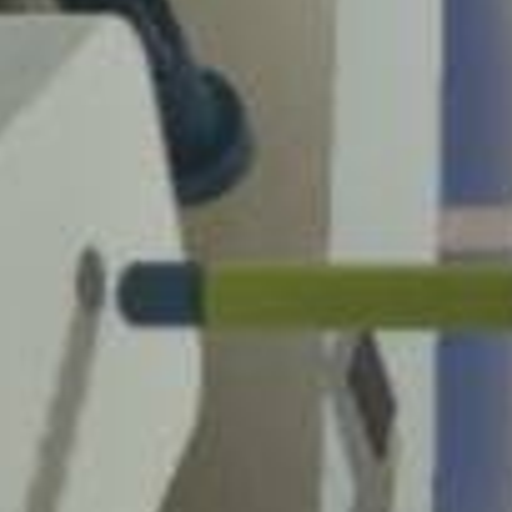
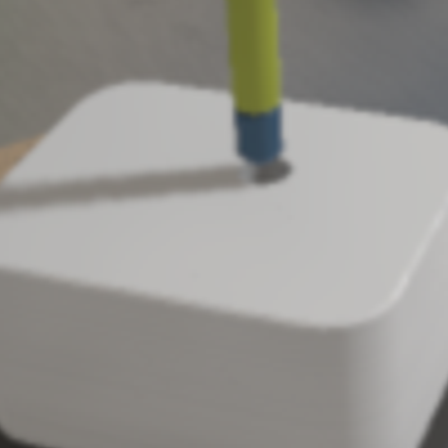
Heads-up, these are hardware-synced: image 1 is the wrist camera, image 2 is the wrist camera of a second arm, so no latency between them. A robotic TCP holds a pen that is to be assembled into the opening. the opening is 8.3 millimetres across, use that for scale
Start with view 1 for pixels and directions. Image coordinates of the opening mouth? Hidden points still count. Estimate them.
[91, 284]
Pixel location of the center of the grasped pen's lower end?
[124, 294]
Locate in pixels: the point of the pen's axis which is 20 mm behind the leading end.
[317, 296]
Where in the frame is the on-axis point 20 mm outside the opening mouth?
[285, 284]
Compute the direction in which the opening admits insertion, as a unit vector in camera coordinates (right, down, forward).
[-1.00, 0.00, 0.00]
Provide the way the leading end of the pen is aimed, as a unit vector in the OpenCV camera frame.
[-1.00, -0.01, -0.01]
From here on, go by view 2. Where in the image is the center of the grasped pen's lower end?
[260, 155]
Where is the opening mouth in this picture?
[264, 170]
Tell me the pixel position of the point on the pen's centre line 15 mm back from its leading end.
[254, 64]
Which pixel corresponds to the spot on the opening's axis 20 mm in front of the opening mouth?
[257, 48]
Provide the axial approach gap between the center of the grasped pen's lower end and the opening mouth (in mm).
3.2
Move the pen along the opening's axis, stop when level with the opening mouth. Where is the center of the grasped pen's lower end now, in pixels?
[261, 174]
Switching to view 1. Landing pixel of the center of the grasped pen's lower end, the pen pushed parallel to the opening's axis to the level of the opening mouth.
[93, 294]
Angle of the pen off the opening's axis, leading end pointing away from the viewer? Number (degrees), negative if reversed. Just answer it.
0
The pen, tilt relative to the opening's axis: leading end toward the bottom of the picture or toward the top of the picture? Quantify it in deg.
0°
